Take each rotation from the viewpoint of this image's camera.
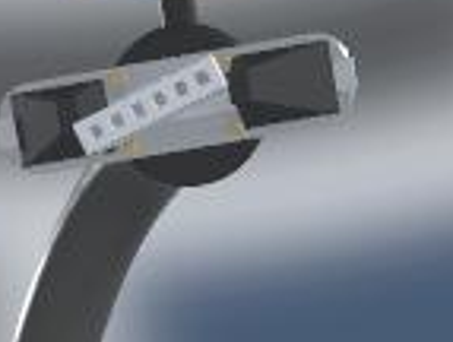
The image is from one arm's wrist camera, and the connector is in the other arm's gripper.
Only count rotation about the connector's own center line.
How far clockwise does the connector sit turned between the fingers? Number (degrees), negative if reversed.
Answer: -17

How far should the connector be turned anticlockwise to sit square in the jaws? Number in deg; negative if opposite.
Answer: -17
